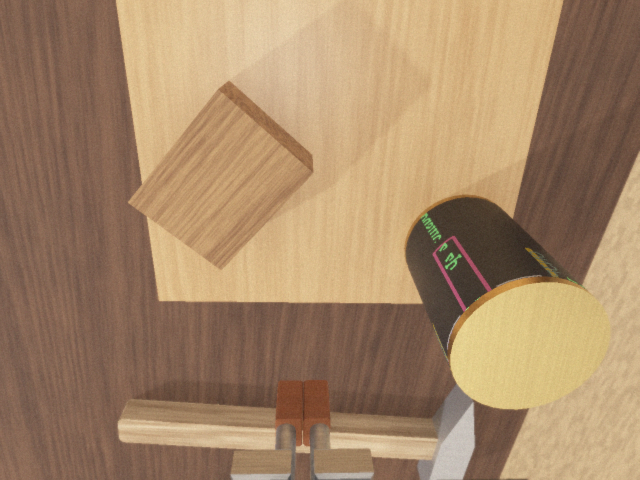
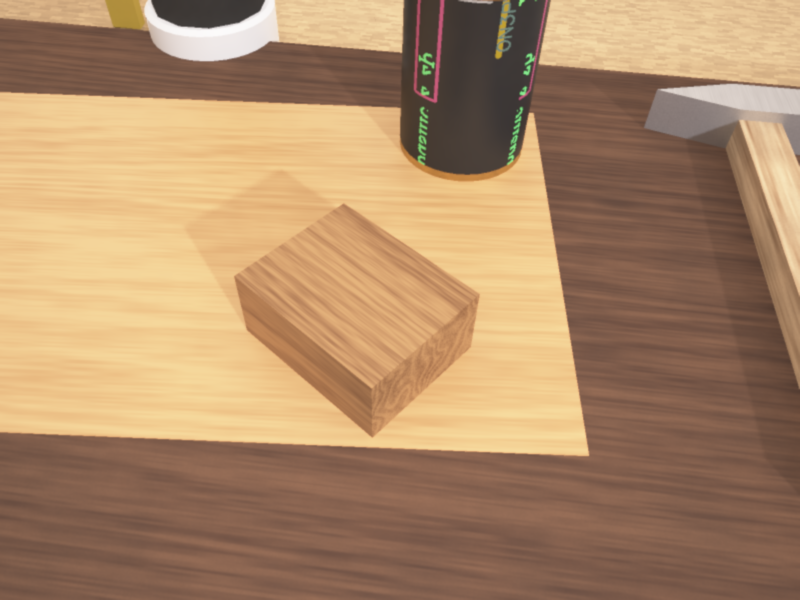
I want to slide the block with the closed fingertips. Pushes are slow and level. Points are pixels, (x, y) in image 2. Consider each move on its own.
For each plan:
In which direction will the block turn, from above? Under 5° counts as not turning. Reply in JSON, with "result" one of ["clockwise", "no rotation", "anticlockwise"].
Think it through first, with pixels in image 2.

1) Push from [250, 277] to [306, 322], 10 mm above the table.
Center of mass: [357, 313]
Looking along the push, its line passes 15 mm right of the center of mass.
Pushing on the right turns it counterclockwise.
Answer: {"result": "anticlockwise"}

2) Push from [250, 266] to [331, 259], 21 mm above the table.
Center of mass: [357, 313]
Looking along the push, its line passes 31 mm left of the center of mass.
Pushing on the left turns it clockwise.
Answer: {"result": "clockwise"}

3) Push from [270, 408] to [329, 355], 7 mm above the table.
Center of mass: [357, 313]
The line of the push goes through the center of mass.
That leaves almost no lever to turn it.
Answer: {"result": "no rotation"}

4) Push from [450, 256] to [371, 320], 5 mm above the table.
Center of mass: [357, 313]
The line of the push goes through the center of mass.
That leaves almost no lever to turn it.
Answer: {"result": "no rotation"}

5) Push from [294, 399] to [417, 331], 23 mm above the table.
Center of mass: [357, 313]
Looking along the push, its line passes 26 mm right of the center of mass.
Pushing on the right turns it counterclockwise.
Answer: {"result": "anticlockwise"}

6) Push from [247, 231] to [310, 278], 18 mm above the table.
Center of mass: [357, 313]
The line of the push goes through the center of mass.
That leaves almost no lever to turn it.
Answer: {"result": "no rotation"}

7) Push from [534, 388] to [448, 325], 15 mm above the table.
Center of mass: [357, 313]
Looking along the push, its line passes 26 mm right of the center of mass.
Pushing on the right turns it counterclockwise.
Answer: {"result": "anticlockwise"}

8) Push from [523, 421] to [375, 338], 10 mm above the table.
Center of mass: [357, 313]
Looking along the push, its line passes 2 mm left of the center of mass.
That leaves almost no lever to turn it.
Answer: {"result": "no rotation"}
